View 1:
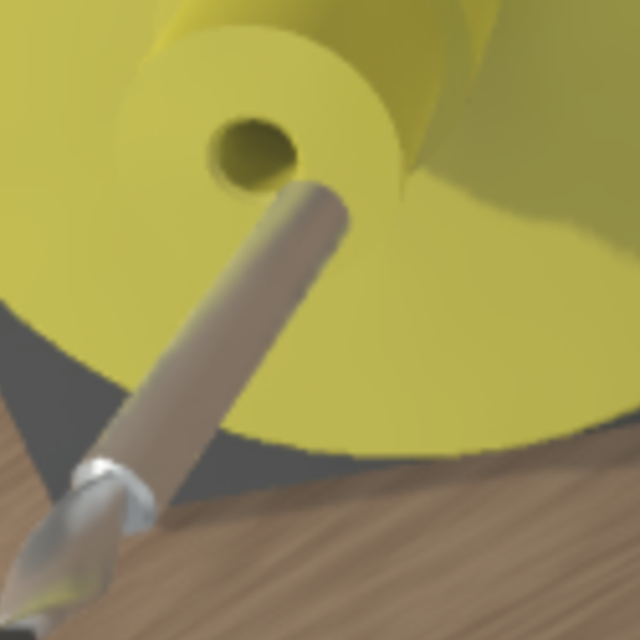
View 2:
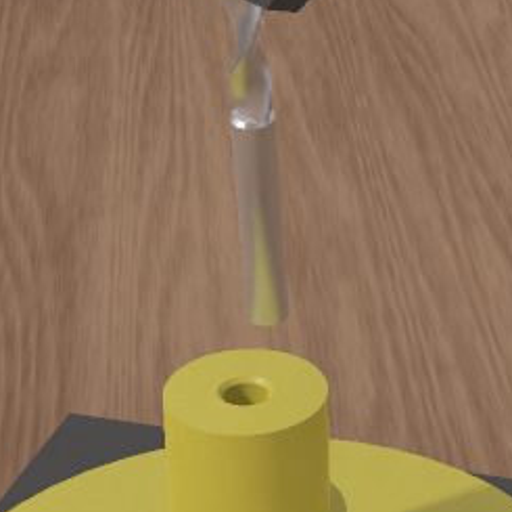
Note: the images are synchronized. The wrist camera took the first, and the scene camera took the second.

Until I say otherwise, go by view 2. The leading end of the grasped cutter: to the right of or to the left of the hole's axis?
Right
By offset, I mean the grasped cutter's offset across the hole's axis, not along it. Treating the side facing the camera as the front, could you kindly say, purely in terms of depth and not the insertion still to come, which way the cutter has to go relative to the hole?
Toward the front
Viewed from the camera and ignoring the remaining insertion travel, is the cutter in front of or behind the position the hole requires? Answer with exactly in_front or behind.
behind
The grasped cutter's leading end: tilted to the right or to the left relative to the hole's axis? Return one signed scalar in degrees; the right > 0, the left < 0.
2.2
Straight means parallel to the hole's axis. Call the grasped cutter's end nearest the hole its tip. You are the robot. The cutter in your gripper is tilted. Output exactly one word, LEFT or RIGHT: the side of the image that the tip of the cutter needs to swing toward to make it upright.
LEFT
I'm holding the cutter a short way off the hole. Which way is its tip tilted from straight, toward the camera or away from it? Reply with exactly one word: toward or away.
away
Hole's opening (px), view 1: x=255, y=161
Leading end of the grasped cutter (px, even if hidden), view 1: x=315, y=210
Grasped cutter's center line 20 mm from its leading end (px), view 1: x=183, y=399
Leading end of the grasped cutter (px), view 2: x=268, y=315
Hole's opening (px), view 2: x=245, y=390
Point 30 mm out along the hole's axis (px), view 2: x=236, y=159
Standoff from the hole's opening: 7.3 mm
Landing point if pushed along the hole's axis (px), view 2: x=270, y=368
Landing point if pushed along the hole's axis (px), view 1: x=338, y=157
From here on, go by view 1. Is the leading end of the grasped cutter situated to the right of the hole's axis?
Yes
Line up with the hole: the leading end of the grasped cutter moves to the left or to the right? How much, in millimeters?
4.8 mm left
